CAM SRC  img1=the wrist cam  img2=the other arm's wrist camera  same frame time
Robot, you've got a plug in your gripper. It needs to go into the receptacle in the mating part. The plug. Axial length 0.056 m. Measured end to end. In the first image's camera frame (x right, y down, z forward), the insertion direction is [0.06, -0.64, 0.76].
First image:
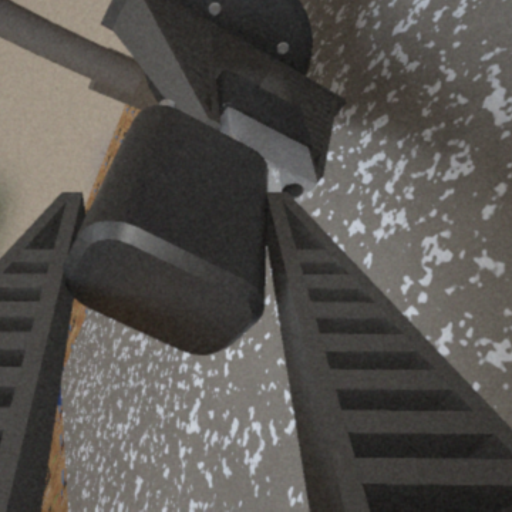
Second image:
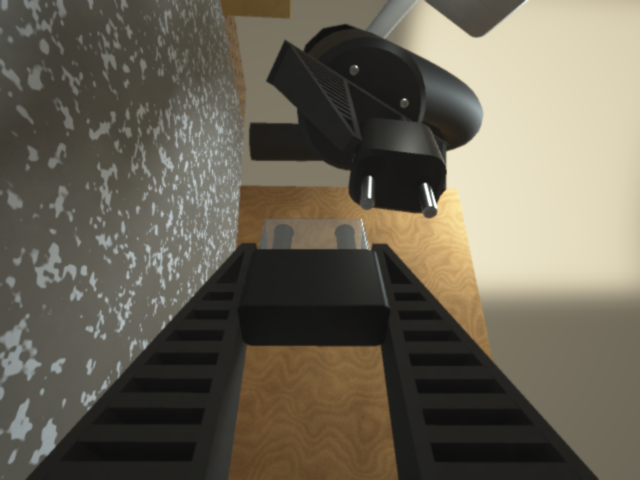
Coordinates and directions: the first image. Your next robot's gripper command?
Swing the plug's tail end 7° right and 5° to the far side, pivoting on its tip. Roll it 4° clockwise, as seen from its tail end. Move the plug 0.0154 m right and 0.0217 m to the far side. Then push it straight in.

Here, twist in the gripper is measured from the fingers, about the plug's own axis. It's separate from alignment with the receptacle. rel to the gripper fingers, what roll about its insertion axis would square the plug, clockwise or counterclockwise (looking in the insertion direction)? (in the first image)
counterclockwise

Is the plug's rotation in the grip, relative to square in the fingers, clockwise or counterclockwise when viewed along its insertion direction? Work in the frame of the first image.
Clockwise

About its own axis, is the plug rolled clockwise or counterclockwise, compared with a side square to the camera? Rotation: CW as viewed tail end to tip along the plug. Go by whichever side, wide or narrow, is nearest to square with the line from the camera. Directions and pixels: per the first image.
Clockwise

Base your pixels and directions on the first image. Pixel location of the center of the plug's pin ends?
(201, 123)

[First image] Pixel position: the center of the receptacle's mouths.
(265, 178)

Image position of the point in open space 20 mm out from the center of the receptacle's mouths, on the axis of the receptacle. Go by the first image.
(273, 231)

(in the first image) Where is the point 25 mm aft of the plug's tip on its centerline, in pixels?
(186, 183)

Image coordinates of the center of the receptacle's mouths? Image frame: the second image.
(314, 232)

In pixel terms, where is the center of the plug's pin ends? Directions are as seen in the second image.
(398, 208)

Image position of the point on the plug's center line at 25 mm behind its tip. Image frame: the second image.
(394, 174)

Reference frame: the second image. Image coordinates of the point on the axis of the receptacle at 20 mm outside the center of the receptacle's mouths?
(314, 201)

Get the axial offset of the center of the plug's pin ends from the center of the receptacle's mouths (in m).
0.0018

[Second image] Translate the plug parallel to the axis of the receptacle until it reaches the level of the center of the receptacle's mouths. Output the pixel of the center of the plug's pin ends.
(399, 211)

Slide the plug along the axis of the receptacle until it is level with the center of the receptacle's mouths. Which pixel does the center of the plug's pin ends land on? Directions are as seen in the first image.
(201, 119)

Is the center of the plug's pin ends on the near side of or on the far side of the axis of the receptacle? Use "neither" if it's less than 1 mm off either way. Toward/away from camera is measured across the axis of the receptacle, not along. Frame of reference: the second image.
Near side

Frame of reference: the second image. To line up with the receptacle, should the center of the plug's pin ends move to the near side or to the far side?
Far side

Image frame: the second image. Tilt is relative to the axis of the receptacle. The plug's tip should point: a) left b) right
b

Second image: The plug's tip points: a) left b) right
a
